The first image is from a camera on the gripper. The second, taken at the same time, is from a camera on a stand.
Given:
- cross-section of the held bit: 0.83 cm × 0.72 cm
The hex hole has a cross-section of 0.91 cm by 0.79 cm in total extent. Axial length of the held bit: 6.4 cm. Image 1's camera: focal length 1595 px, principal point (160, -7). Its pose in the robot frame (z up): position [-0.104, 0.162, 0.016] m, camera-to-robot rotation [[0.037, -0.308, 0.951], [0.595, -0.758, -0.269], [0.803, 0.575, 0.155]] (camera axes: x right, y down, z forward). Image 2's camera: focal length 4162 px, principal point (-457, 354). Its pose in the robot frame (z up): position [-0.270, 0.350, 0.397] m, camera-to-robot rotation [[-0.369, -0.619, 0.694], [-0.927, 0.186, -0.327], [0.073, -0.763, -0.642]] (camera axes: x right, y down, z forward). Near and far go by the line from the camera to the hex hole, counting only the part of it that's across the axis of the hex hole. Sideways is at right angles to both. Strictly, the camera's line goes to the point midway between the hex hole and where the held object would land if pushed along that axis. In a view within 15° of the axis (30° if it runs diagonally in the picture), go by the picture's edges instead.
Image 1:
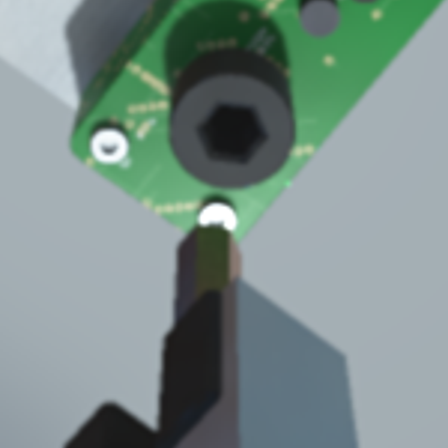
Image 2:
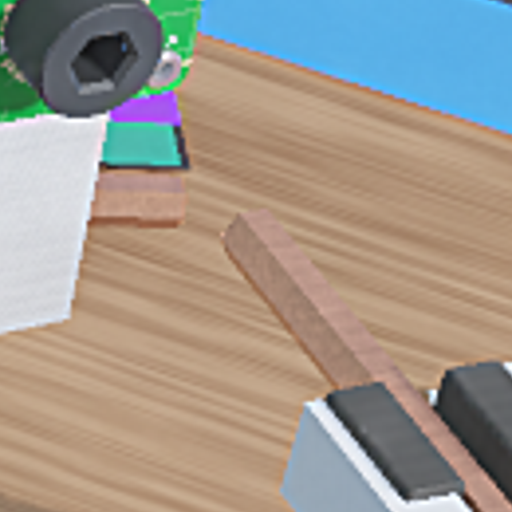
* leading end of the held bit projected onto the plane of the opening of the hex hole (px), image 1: (211, 137)
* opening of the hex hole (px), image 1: (231, 132)
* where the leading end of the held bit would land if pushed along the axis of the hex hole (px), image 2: (116, 72)
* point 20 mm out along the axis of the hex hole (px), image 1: (232, 190)
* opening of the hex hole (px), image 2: (103, 63)
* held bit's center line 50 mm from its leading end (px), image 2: (446, 478)
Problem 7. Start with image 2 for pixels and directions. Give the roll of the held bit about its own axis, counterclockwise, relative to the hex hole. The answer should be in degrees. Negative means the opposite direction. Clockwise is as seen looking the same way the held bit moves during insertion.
-2
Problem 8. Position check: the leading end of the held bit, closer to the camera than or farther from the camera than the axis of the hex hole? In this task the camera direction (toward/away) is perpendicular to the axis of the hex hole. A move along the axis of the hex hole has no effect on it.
farther
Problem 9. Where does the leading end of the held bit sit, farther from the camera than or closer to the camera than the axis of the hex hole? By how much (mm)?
farther, 3.1 mm
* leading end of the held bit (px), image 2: (245, 230)
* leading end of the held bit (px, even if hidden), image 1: (209, 248)
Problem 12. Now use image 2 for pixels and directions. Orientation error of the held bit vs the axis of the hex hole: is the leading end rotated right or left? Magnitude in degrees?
0 deg
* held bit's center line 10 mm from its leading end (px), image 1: (208, 286)
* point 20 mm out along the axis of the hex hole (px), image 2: (173, 150)
